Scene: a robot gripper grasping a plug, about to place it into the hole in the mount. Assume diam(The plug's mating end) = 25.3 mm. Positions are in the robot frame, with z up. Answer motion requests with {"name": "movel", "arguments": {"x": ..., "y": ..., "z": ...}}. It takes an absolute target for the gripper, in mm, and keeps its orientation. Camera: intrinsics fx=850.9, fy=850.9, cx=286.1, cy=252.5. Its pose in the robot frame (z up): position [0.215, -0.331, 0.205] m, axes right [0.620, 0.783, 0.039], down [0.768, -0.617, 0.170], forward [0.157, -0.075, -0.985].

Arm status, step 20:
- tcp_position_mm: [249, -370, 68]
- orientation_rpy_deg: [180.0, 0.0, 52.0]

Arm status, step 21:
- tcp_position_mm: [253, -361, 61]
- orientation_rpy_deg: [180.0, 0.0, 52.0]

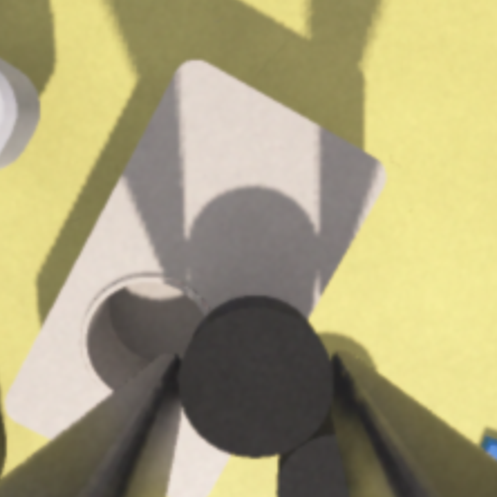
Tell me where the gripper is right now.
[253, -361, 61]

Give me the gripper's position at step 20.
[249, -370, 68]

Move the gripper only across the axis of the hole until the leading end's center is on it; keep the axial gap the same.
{"name": "movel", "arguments": {"x": 240, "y": -378, "z": 61}}
